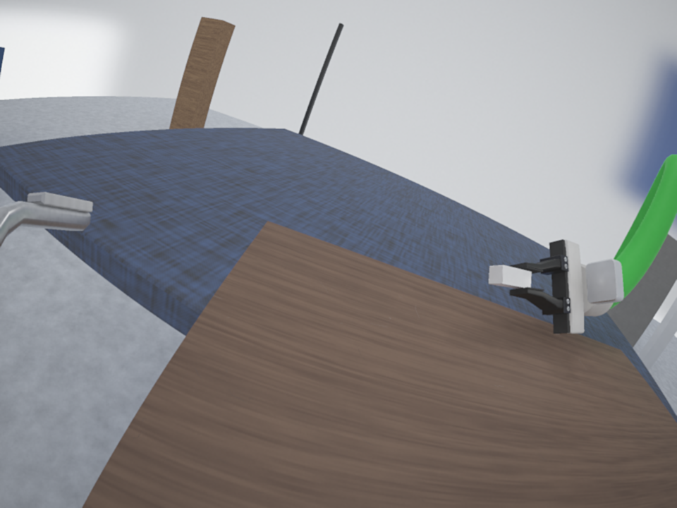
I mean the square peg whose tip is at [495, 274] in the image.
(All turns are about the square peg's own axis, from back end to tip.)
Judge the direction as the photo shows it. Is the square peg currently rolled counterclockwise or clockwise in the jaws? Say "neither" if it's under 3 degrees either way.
Clockwise
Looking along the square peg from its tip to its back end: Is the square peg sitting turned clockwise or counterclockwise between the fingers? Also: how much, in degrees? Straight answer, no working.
6 degrees clockwise
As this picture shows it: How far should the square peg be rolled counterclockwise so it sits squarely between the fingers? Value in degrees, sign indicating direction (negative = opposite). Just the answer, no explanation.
+6
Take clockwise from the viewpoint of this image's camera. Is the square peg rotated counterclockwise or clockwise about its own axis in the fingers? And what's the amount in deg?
6 degrees clockwise
